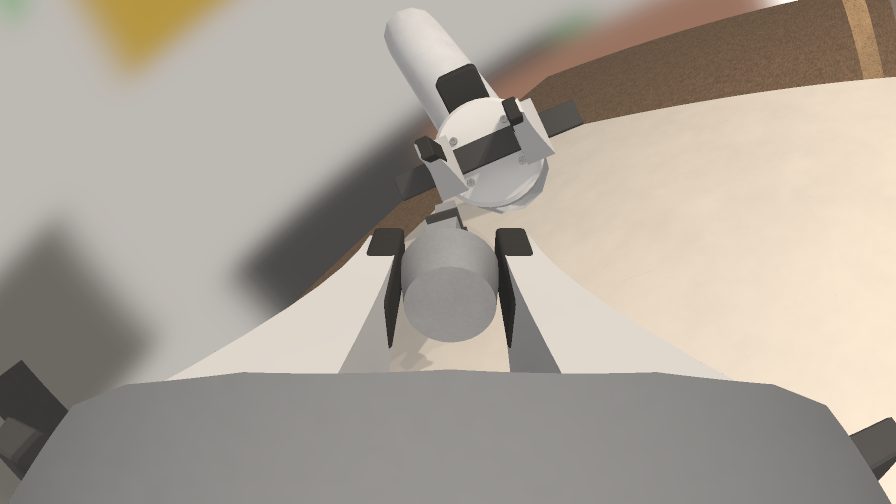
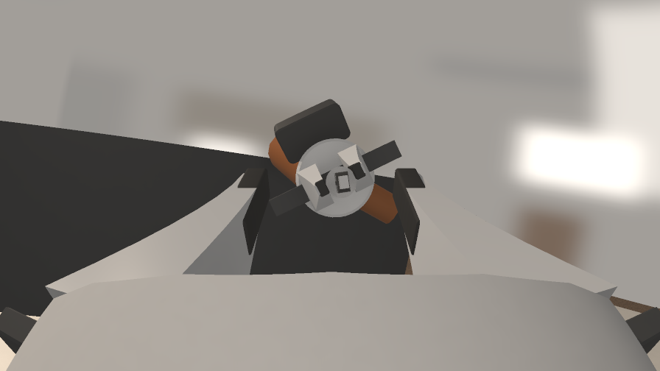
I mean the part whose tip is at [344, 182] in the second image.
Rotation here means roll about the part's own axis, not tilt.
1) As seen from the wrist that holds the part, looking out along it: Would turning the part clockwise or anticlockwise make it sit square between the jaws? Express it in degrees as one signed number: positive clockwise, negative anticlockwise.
17

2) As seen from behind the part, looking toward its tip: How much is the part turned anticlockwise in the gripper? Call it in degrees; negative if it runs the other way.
17

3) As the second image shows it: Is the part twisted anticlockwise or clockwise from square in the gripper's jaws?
clockwise
